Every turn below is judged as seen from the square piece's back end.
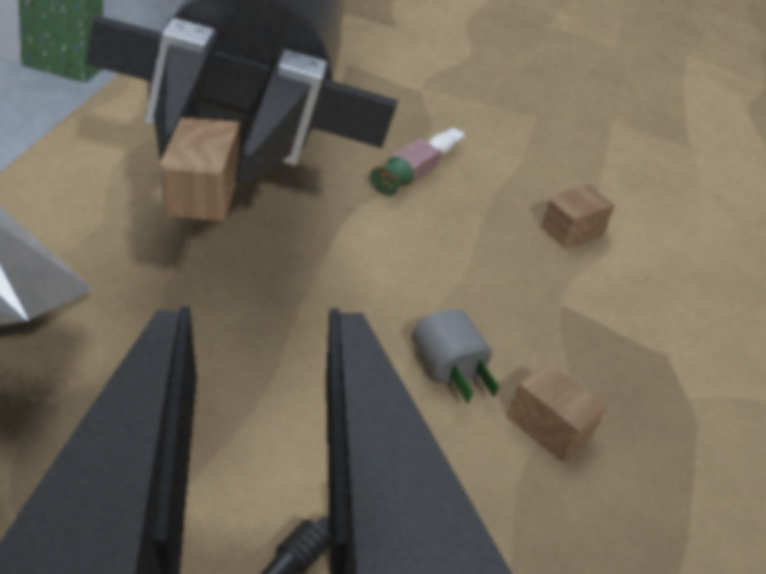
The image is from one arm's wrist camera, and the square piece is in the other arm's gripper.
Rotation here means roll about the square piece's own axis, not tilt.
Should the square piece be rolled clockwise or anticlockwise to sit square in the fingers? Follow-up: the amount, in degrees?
12 degrees anticlockwise
